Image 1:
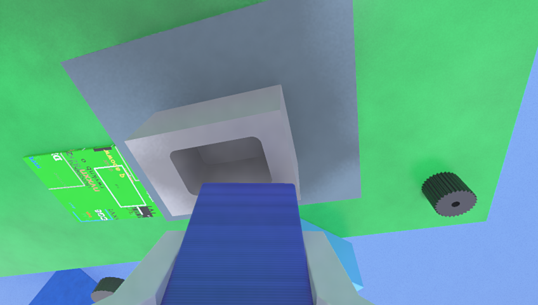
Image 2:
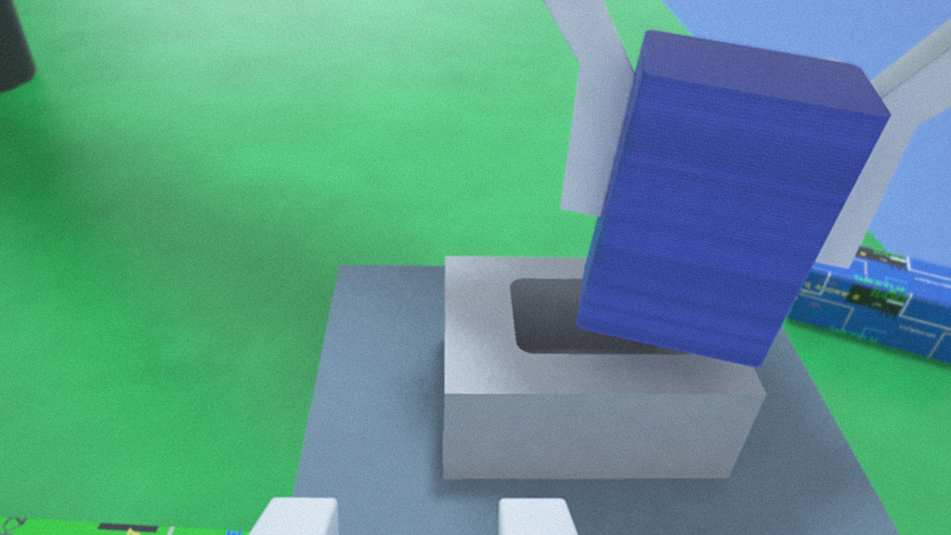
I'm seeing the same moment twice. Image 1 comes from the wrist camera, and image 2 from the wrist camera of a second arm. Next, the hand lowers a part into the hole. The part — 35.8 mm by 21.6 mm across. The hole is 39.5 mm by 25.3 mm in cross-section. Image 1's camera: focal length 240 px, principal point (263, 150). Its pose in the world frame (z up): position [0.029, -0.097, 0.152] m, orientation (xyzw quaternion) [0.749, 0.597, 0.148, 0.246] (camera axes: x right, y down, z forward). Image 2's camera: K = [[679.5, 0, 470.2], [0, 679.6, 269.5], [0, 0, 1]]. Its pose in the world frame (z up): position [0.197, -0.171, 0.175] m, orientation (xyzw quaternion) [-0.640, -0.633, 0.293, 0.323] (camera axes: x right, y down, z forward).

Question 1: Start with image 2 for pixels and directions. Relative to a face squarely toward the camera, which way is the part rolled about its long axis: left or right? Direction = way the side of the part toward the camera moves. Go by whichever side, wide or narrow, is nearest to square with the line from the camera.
Right

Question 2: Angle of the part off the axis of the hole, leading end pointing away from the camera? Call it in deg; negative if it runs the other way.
-1
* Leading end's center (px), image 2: (667, 312)
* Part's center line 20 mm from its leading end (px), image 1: (245, 247)

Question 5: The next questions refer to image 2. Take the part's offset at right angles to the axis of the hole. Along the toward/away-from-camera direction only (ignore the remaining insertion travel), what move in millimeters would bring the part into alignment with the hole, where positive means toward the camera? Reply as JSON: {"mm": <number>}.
{"mm": -7.0}

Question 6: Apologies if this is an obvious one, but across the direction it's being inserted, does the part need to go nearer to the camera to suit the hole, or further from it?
further
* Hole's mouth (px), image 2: (599, 314)
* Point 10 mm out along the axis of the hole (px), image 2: (606, 279)
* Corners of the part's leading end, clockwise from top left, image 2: (584, 263), (750, 298), (762, 369), (575, 327)
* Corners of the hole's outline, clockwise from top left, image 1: (166, 152), (259, 135), (273, 184), (191, 196)
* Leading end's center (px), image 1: (249, 203)
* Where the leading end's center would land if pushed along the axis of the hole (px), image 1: (252, 185)
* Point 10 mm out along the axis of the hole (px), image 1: (216, 184)
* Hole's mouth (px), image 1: (221, 168)
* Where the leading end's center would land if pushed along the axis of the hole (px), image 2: (656, 350)
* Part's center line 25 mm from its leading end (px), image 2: (705, 210)
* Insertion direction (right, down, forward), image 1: [0.07, -0.55, 0.83]

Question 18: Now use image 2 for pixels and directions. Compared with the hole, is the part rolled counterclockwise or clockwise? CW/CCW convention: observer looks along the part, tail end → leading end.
Clockwise

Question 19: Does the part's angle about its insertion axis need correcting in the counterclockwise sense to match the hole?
Yes.

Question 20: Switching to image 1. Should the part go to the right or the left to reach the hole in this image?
The left

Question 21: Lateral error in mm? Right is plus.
14.4 mm
